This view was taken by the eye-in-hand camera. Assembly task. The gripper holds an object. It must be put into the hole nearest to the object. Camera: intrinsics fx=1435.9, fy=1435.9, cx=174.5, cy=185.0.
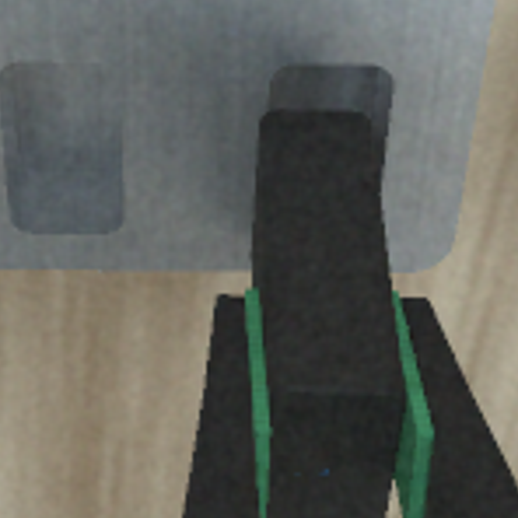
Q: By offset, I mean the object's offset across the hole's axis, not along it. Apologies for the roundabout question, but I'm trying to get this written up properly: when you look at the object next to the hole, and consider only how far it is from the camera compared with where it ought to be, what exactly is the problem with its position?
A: It's too far from the camera

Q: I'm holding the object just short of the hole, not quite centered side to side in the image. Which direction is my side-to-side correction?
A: Rightward.

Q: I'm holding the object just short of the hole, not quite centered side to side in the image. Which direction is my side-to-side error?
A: Leftward.

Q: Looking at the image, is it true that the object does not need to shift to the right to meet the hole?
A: No
